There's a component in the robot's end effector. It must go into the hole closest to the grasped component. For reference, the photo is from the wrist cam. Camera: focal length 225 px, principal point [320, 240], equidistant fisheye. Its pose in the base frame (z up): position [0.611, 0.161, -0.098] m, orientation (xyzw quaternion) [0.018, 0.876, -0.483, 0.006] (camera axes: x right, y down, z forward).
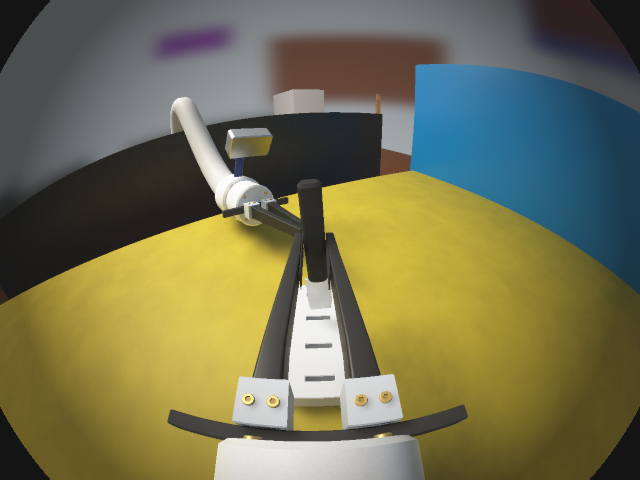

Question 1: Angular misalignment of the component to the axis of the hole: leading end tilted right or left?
Right

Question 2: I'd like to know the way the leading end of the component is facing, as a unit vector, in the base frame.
[-0.04, 0.03, -1.00]

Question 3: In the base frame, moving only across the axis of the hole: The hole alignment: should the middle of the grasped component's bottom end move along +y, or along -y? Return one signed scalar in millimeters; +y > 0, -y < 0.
0.6

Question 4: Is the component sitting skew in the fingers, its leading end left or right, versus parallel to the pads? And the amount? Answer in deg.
Right, 4°

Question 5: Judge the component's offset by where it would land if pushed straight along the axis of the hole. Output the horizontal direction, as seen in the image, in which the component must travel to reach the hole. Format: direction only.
left

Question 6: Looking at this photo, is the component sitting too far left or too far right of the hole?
It's sitting too far right.

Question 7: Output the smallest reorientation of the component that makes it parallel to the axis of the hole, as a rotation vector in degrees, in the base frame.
[-1, -2, 0]

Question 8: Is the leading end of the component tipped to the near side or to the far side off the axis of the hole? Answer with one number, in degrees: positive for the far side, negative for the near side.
-1

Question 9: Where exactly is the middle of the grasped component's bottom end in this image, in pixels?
[320, 308]

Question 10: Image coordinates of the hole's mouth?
[318, 317]

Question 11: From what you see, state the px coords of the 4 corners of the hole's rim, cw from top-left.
[306, 316], [330, 315], [330, 319], [306, 319]

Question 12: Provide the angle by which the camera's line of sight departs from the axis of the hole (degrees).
38°

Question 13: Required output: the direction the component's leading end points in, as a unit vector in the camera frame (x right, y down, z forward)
[0.07, 0.86, 0.51]

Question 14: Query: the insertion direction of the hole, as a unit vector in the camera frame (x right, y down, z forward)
[0.03, 0.85, 0.53]

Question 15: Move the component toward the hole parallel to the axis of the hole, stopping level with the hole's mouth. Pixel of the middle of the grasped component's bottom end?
[321, 317]

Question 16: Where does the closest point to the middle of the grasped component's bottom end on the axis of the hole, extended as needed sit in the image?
[318, 308]
